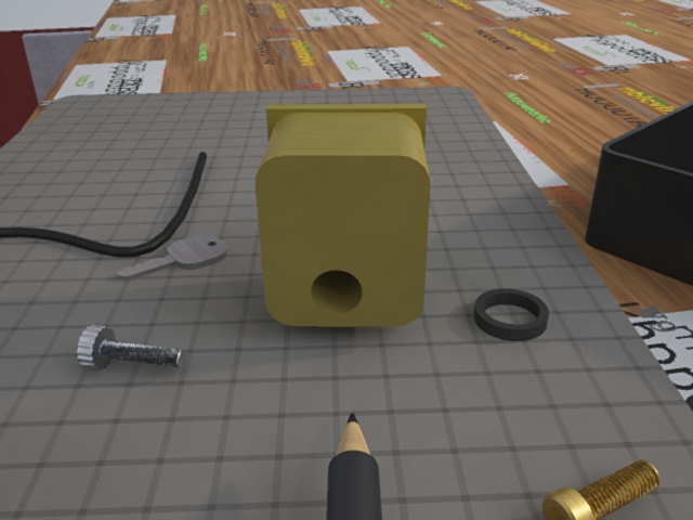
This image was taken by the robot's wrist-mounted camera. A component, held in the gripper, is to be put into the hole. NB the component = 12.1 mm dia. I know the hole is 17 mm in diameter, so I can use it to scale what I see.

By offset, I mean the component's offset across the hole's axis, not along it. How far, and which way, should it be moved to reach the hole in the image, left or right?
6.6 mm left

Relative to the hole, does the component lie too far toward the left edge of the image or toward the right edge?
It lies too far toward the right edge.

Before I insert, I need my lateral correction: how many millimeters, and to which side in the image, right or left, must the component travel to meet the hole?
6.6 mm, left

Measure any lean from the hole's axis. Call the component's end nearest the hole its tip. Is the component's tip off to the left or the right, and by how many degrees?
The left, 2°

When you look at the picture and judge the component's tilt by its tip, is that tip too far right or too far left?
The tip is too far left.

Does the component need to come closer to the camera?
Yes.

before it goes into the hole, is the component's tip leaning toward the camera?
no
